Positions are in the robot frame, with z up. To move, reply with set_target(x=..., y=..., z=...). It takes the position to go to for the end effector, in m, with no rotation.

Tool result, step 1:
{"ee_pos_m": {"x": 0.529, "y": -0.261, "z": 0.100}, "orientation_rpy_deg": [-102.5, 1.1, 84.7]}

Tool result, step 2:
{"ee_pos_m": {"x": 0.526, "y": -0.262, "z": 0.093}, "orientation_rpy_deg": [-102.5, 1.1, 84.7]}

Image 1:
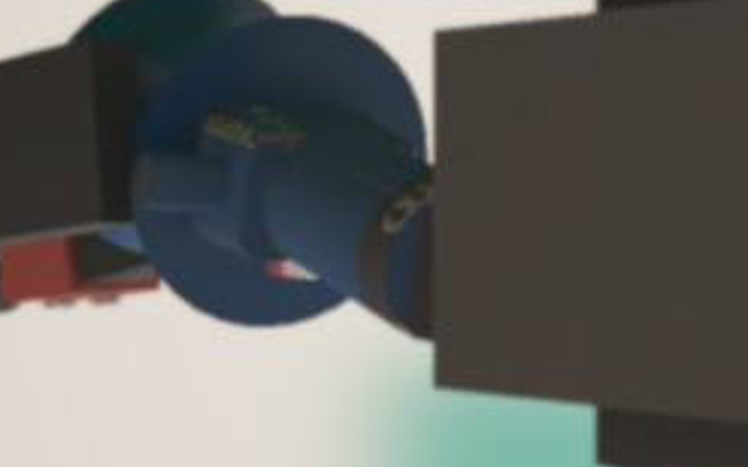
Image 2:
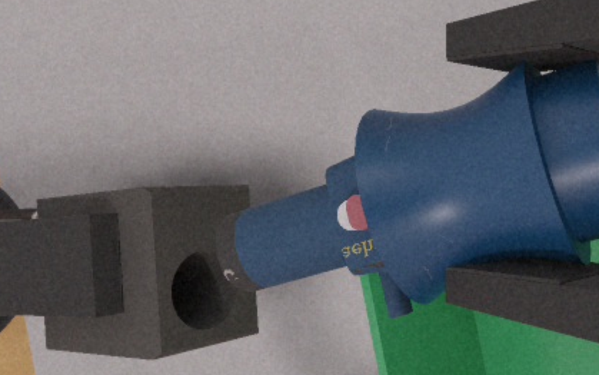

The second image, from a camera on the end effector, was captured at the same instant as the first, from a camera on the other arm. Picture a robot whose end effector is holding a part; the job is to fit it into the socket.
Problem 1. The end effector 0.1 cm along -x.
set_target(x=0.525, y=-0.262, z=0.093)

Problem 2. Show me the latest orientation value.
[-102.5, 1.1, 84.7]
